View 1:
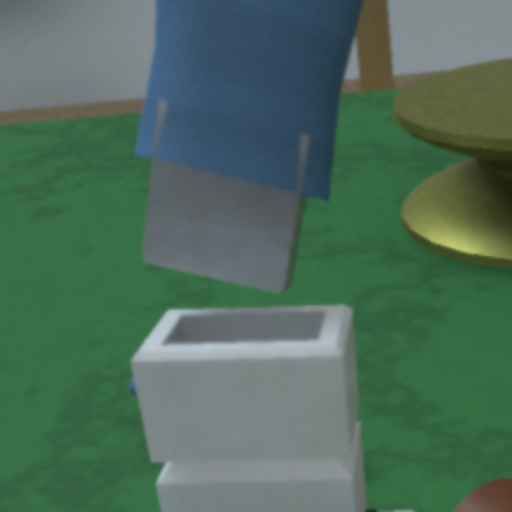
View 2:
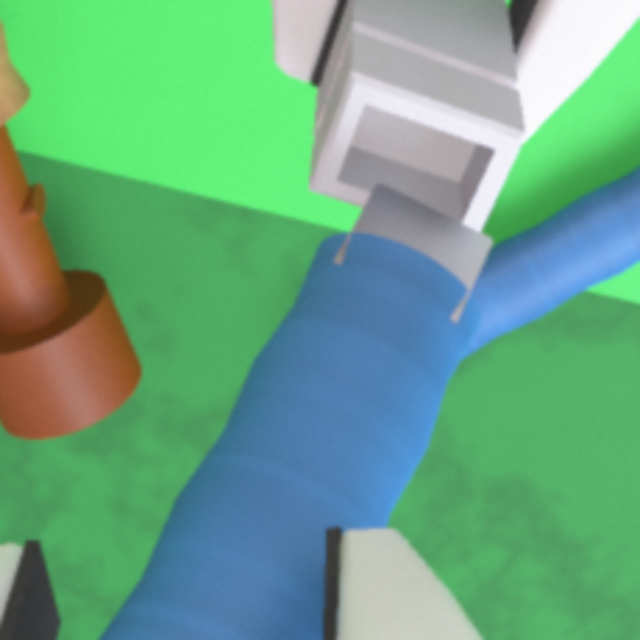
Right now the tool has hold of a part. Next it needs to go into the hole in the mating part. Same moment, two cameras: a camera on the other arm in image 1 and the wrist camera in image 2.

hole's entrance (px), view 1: [247, 327]
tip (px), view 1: [219, 276]
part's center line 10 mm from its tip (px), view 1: [245, 93]
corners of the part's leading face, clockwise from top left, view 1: [145, 262], [163, 259], [288, 288], [279, 293]
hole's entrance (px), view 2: [415, 165]
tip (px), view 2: [423, 236]
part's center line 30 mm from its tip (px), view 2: [255, 575]
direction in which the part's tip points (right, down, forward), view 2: [0.34, -0.76, 0.55]
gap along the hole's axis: 2 mm
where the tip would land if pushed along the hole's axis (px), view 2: [423, 220]
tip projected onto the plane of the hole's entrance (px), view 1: [224, 310]
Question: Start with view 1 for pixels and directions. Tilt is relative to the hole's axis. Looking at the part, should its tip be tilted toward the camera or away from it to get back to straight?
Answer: away
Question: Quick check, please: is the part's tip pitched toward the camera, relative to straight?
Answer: Yes
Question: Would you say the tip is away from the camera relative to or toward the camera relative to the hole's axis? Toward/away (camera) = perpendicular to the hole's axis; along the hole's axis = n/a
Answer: away
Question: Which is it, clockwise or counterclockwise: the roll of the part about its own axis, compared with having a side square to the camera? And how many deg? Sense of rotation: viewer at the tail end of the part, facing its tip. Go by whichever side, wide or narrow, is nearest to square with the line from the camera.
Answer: clockwise, 9°
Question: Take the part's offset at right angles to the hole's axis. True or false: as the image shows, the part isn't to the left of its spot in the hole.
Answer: False
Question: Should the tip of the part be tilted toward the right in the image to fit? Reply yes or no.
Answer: yes
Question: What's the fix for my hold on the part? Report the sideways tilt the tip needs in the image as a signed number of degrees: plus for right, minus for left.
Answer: 17°
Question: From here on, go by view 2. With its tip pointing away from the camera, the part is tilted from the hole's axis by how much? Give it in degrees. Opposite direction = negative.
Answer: -6
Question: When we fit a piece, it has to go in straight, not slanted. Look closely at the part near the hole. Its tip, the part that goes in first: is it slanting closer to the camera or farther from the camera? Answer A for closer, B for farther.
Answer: A
